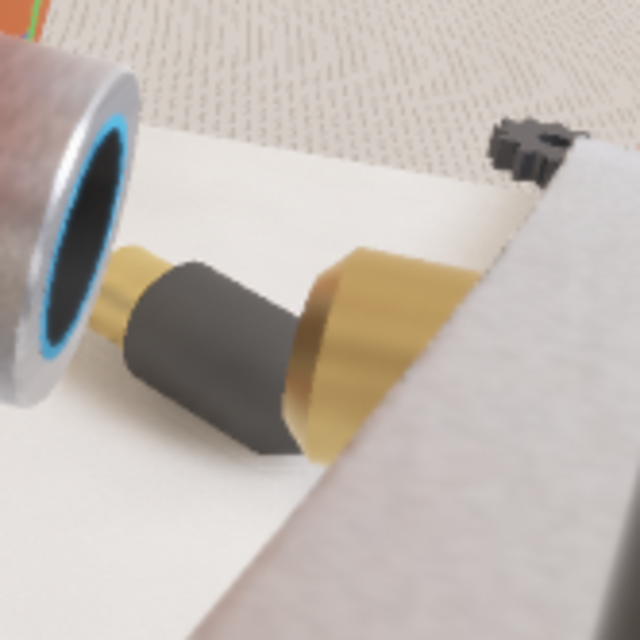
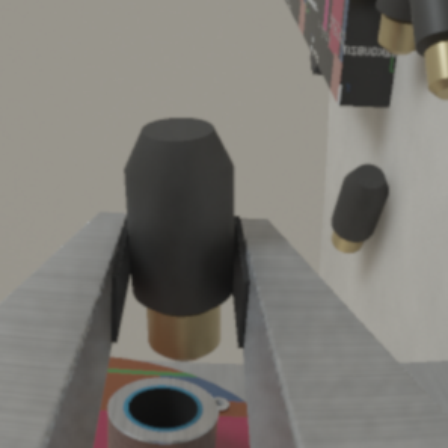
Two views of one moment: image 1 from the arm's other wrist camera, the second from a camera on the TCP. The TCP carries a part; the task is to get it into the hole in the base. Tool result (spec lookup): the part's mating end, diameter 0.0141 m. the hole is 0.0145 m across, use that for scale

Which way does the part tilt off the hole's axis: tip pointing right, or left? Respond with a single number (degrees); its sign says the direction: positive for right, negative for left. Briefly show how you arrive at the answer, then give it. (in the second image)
Tip at (184, 346)
30 mm back along its center line: (180, 209)
If it were straight, that would be at (192, 204)
The difference has a component of 11.6 px left
At about 5.66 px/mm, that's 11.6 / 5.66 = 2.0 mm
Its back end leans asin(2.0 / 30) = 4° that way, so its tip points right
Answer: 4
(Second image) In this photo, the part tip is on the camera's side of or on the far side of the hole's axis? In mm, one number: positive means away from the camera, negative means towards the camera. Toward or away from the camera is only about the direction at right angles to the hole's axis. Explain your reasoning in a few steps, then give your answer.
The second image: tip at (184, 346), hole at (163, 407)
The first image: tip at (305, 346), hole at (85, 235)
Let g be the gap along the axis, d the offset away from the second image's camera, and s the offset to the right in the second image
s ≈ 3.7 mm
In the second image it looks 12.2 mm out along the axis: 0.79 g + 0.61 d - 0.01 s = 12.2
In the first image it looks 15.6 mm out along the axis: 0.98 g + 0.18 d + 0.08 s = 15.6
Solving: g = 15.7 mm, d = -0.2 mm
Answer: -0.2
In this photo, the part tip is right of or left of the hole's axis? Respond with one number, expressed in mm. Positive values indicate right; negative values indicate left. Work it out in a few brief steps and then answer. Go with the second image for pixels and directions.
Tip at (184, 346), hole at (163, 407)
Gap along the axis ≈ 15.6 mm
Pushed straight in, it lands at (181, 408)
Its miss has a component of 18.1 px right
Scale that way ≈ 4.9 px/mm
Offset = 18.1 / 4.9 = 3.7 mm
Answer: 3.7
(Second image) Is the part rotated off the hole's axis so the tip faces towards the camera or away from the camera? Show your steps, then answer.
If it were straight, the part would be seen about 58° from end-on
It's seen about 53° from end-on
Its back end leans 58 - 53 = 5° towards the camera, so its tip points away from the camera
Answer: away
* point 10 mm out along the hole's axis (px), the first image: (234, 273)
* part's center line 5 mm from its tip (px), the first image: (380, 362)
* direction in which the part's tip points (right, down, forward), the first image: [-0.98, -0.19, 0.09]
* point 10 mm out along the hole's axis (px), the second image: (164, 368)
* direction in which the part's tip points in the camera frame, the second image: [0.04, 0.96, 0.26]
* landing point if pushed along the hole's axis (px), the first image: (73, 289)
